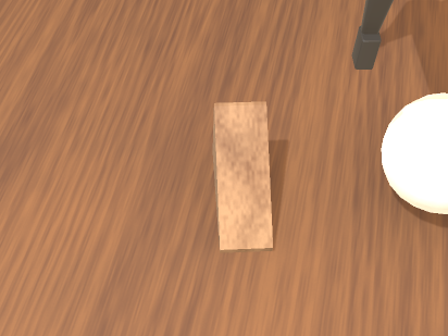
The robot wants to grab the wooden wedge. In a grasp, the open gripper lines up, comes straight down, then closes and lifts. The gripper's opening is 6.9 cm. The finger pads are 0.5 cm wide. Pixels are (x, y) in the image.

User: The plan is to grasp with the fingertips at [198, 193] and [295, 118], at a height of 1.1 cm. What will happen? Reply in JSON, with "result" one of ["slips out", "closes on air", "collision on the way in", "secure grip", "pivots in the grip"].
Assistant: {"result": "secure grip"}
